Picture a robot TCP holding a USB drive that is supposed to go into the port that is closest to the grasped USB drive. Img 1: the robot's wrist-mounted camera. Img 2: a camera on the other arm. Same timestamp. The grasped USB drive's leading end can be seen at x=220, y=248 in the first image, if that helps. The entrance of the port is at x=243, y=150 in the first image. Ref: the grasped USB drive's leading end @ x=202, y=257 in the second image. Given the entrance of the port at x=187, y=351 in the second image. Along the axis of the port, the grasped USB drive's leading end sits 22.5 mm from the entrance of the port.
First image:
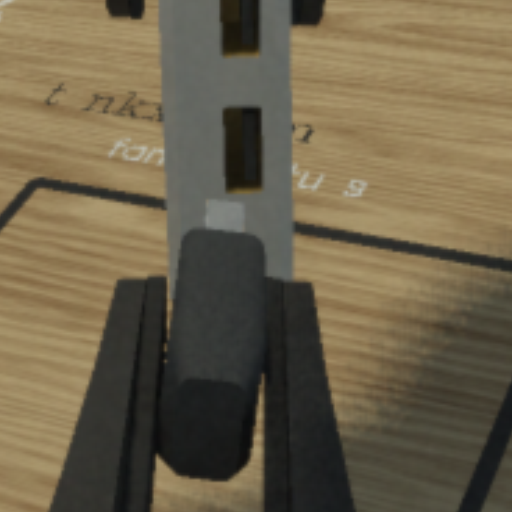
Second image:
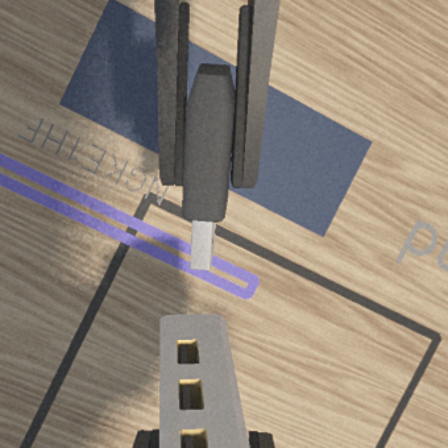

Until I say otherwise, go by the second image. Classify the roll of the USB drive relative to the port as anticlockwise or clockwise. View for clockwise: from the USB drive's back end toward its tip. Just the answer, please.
clockwise

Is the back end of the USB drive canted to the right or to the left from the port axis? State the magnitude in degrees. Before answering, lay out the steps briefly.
Tip at x=202, y=257
30 mm back along its center line: x=210, y=128
If it were straight, that would be at x=202, y=123
The difference has a component of 7.3 px to the right
At about 4.81 px/mm, that's 7.3 / 4.81 = 1.5 mm
Its back end leans asin(1.5 / 30) = 3° that way, so its tip points to the left
Answer: right, 3°

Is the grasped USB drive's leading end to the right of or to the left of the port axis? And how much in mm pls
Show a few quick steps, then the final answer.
Tip at x=202, y=257, port at x=187, y=351
Gap along the axis ≈ 22.5 mm
Pushed straight in, it lands at x=202, y=348
Its miss has a component of 14.7 px to the right
Scale that way ≈ 4.31 px/mm
Offset = 14.7 / 4.31 = 3.4 mm
Answer: right, 3.4 mm

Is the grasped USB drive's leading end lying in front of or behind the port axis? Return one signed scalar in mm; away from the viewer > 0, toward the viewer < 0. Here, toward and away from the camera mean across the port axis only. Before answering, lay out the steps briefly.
The second image: tip at x=202, y=257, port at x=187, y=351
The first image: tip at x=220, y=248, port at x=243, y=150
Let g be the gap along the axis, d the offset away from the second image's camera, and s the offset to the right in the second image
s ≈ 3.4 mm
In the second image it looks 20.7 mm out along the axis: 0.9 g + 0.45 d = 20.7
In the first image it looks 11.2 mm out along the axis: 0.45 g + 0.89 d - 0.08 s = 11.2
Solving: g = 22.2 mm, d = 1.7 mm
Answer: 1.7

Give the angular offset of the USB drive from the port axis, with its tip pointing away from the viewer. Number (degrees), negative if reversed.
8

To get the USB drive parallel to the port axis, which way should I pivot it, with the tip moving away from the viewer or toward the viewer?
toward

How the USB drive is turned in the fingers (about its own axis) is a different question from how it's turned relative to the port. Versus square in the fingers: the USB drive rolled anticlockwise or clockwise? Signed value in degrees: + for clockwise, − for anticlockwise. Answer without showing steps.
6

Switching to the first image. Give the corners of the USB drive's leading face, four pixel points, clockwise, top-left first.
x=207, y=198, x=245, y=202, x=233, y=299, x=195, y=294

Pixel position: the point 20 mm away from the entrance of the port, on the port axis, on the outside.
x=249, y=228

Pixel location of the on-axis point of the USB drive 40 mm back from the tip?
x=208, y=418

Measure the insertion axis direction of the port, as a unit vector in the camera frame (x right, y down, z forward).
[-0.01, -0.30, 0.96]

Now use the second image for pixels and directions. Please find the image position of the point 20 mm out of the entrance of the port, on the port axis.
x=187, y=270

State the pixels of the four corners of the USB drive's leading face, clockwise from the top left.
x=195, y=245, x=214, y=246, x=210, y=271, x=189, y=269

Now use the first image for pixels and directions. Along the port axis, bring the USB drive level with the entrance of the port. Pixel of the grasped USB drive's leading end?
x=216, y=159
